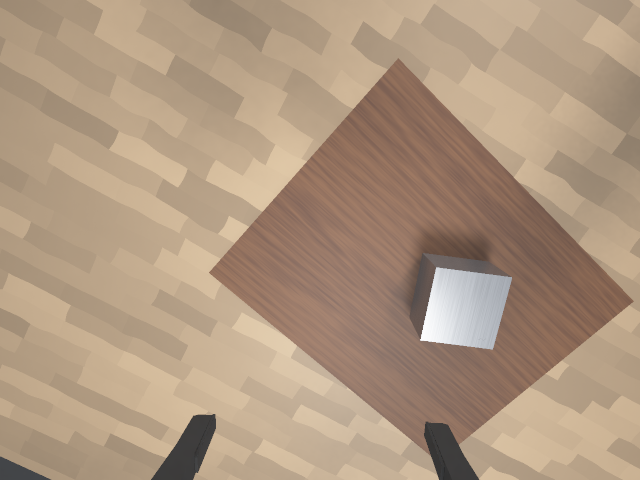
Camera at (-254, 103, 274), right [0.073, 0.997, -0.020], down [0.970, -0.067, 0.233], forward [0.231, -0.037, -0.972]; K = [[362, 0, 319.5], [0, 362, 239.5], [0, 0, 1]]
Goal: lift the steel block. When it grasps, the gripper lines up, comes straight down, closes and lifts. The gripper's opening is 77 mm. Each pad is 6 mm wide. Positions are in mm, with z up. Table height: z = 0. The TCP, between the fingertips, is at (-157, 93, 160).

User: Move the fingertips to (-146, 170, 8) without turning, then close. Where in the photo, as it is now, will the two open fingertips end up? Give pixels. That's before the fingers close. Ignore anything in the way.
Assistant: (373, 288) and (473, 291)

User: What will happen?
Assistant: A finger hits the steel block on the way in.
